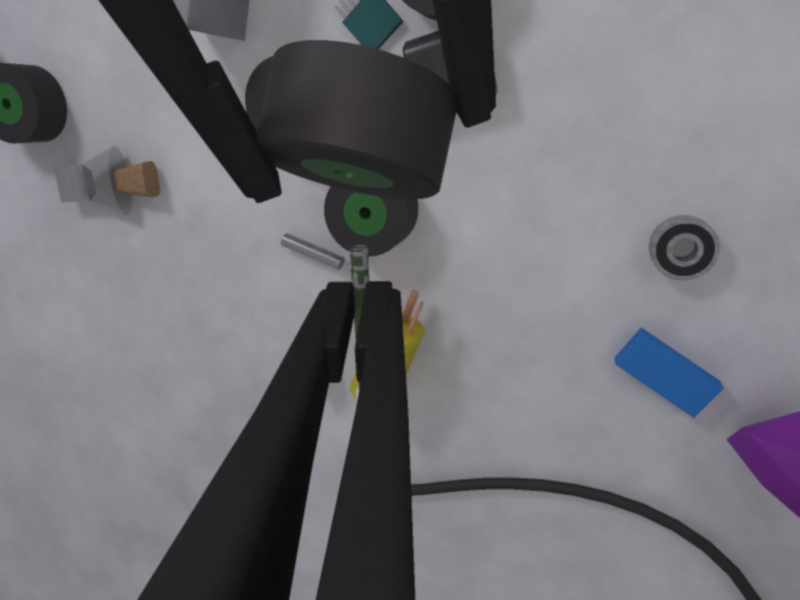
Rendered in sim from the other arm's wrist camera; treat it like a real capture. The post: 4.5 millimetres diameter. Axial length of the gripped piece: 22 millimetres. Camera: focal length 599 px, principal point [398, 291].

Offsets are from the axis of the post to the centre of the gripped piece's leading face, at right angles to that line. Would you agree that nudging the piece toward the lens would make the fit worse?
No

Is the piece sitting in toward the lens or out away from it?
out

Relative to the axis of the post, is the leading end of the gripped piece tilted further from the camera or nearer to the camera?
nearer

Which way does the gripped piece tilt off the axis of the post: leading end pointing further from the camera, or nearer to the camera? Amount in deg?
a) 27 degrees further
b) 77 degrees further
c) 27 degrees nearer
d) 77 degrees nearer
c

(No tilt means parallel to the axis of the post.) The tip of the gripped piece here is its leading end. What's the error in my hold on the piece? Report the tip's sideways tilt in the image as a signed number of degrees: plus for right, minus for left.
-16°

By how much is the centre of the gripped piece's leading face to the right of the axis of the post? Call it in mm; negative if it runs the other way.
-1.6

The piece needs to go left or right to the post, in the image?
Right
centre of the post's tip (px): [358, 248]
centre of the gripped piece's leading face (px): [347, 174]
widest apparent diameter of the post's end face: 19 px
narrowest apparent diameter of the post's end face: 7 px
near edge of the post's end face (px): [358, 252]
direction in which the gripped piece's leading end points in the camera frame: [-0.21, 0.98, -0.02]
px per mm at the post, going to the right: 4.1
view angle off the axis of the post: 68 degrees
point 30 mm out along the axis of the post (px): [351, 122]
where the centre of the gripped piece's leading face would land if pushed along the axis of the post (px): [351, 243]
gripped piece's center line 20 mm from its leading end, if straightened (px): [341, 85]
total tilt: 31 degrees
